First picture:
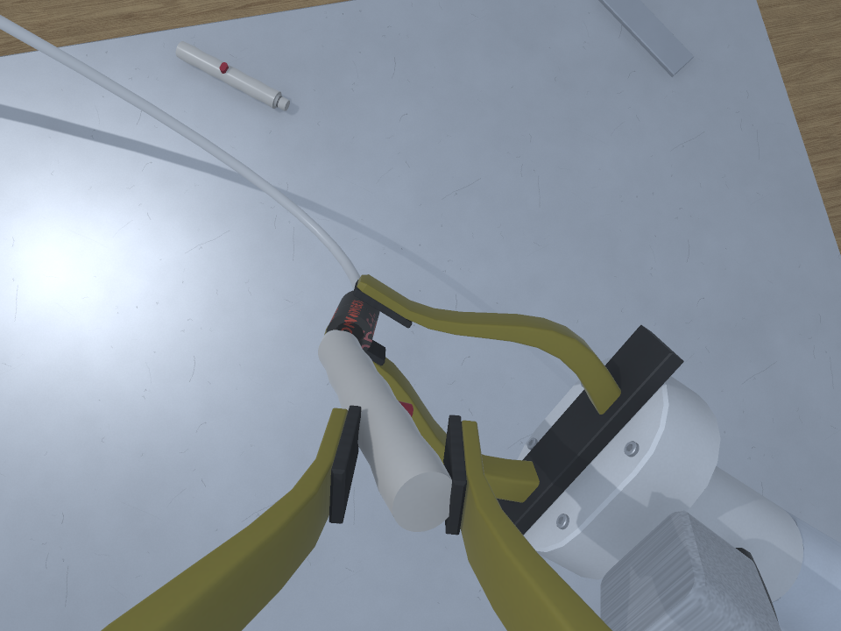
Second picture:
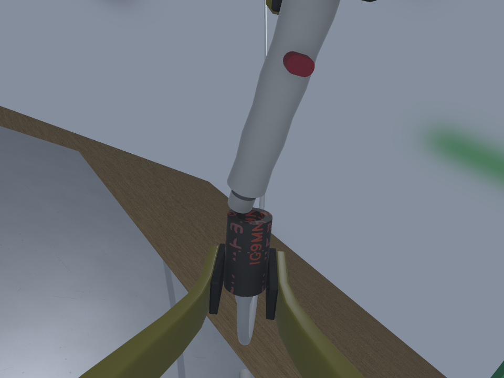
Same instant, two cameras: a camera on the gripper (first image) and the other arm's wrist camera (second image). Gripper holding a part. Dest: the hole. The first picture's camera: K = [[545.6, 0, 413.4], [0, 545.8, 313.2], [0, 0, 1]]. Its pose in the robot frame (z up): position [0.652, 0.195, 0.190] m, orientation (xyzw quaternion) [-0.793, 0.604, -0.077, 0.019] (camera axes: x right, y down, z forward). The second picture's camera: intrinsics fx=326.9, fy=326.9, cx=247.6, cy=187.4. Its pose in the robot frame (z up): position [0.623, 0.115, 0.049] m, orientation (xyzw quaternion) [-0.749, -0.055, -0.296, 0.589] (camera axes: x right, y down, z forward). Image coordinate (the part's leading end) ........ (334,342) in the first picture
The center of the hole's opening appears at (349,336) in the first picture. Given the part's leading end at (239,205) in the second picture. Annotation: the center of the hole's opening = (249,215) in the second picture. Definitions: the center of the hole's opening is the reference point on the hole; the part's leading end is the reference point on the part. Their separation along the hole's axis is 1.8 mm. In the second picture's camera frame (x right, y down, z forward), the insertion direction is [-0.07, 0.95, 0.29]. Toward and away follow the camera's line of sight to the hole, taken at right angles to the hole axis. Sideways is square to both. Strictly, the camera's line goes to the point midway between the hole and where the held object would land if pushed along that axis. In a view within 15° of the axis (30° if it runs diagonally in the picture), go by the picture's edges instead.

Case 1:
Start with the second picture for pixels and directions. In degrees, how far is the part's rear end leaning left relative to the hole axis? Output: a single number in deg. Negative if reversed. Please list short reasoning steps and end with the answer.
Leading end at (239,205)
50 mm back along its center line: (299,33)
If it were straight, that would be at (251,25)
The difference has a component of 46.4 px right
At about 4.12 px/mm, that's 46.4 / 4.12 = 11.3 mm
Its rear end leans asin(11.3 / 50) = 13° that way, so its leading end points left
Answer: -13
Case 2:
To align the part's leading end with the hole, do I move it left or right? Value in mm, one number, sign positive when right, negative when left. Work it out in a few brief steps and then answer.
Leading end at (239,205), hole at (249,215)
Gap along the axis ≈ 1.8 mm
Pushed straight in, it lands at (239,211)
Its miss has a component of 10.8 px left
Scale that way ≈ 3.3 px/mm
Offset = 10.8 / 3.3 = 3.3 mm
Answer: 3.3
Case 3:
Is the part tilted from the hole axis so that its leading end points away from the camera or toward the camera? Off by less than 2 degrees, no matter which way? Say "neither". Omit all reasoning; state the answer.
Away
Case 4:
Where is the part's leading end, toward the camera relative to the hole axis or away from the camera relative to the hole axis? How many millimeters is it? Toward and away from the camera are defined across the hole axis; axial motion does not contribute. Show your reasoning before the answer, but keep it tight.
The second picture: leading end at (239,205), hole at (249,215)
The first picture: leading end at (334,342), hole at (349,336)
Let g be the gap along the axis, d the offset away from the second picture's camera, and s the offset to the right in the second picture
s ≈ -3.3 mm
In the second picture it looks 2.7 mm out along the axis: 0.93 g + 0.37 d + 0.01 s = 2.7
In the first picture it looks -3.3 mm across the axis (right is positive): -0.98 d + 0.19 s = -3.3
Solving: g = 1.9 mm, d = 2.7 mm
Answer: Away, 2.7 mm
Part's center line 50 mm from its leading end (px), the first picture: (378,420)
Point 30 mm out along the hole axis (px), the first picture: (331,383)
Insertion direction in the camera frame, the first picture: [0.03, -0.34, 0.94]
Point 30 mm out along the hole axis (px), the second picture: (257,112)
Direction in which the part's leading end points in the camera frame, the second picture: [-0.28, 0.80, 0.53]
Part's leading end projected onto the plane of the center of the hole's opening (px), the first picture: (335,339)
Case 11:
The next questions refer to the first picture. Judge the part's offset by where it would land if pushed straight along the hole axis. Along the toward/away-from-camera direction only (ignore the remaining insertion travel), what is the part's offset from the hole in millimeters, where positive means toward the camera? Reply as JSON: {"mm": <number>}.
{"mm": -2.8}
